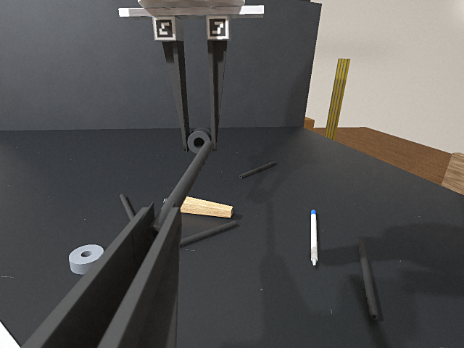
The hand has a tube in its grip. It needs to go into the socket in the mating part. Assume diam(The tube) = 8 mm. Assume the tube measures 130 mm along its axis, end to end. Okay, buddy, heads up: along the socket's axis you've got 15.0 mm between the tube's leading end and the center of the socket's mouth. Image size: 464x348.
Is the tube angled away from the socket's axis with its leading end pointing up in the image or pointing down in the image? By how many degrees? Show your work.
Leading end at (209, 145)
50 mm back along its center line: (196, 166)
If it were straight, that would be at (201, 157)
The difference has a component of 9.2 px down in the image
At about 1.46 px/mm, that's 9.2 / 1.46 = 6.3 mm
Its back end leans asin(6.3 / 50) = 7° that way, so its leading end points up in the image
=> up, 7 deg

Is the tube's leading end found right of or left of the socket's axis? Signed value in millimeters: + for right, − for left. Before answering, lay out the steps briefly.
Leading end at (209, 145), socket at (199, 143)
Gap along the axis ≈ 15.0 mm
Pushed straight in, it lands at (210, 142)
Its miss has a component of 11.9 px right
Scale that way ≈ 1.13 px/mm
Offset = 11.9 / 1.13 = 10.5 mm
=> 10.5

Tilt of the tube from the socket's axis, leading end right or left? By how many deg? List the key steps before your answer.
Leading end at (209, 145)
50 mm back along its center line: (196, 166)
If it were straight, that would be at (201, 157)
The difference has a component of 5.5 px left
At about 1.49 px/mm, that's 5.5 / 1.49 = 3.7 mm
Its back end leans asin(3.7 / 50) = 4° that way, so its leading end points right
=> right, 4 deg

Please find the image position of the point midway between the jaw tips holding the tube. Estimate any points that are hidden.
(164, 219)

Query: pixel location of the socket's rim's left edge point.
(193, 142)

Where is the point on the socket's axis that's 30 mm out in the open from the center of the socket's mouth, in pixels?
(193, 148)

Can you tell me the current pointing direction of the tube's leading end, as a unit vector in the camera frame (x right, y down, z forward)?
[0.10, -0.38, 0.92]
